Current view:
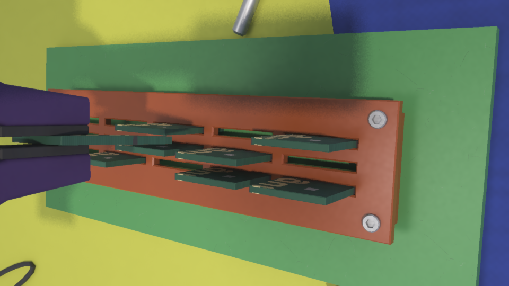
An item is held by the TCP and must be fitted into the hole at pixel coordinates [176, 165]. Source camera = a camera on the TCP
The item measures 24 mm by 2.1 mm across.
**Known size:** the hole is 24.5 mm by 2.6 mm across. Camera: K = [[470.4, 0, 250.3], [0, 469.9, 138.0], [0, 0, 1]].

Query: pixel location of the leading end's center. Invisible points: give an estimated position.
(144, 139)
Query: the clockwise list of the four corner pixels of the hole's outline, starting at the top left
(153, 158), (201, 165), (201, 172), (153, 164)
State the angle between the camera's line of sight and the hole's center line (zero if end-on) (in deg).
43 degrees
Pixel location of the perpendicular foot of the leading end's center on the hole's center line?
(100, 175)
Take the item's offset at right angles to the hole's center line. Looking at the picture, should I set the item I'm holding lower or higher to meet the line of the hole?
lower
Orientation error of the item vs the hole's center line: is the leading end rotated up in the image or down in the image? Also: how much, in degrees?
Down, 3 degrees
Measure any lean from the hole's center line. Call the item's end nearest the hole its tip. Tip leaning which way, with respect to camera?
Toward the camera.
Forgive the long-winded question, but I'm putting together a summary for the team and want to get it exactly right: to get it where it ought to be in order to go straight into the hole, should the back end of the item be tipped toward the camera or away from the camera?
Toward
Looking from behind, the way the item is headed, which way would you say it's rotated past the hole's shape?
Counterclockwise.
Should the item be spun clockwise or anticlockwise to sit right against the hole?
clockwise
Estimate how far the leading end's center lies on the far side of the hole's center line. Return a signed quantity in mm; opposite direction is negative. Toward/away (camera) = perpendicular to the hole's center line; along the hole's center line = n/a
-21.1
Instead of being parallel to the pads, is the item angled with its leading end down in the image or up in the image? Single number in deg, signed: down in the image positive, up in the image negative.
2
